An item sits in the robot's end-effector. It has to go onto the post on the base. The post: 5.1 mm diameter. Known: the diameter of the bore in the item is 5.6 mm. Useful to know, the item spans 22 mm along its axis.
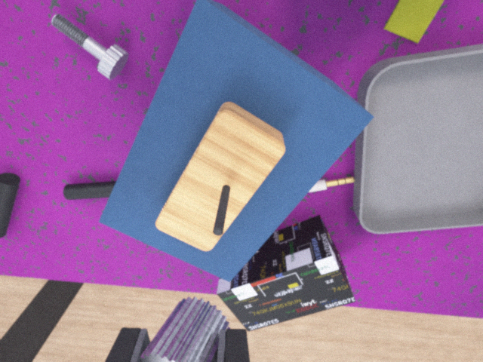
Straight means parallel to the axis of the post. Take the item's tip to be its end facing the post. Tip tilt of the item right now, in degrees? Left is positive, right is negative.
-17°
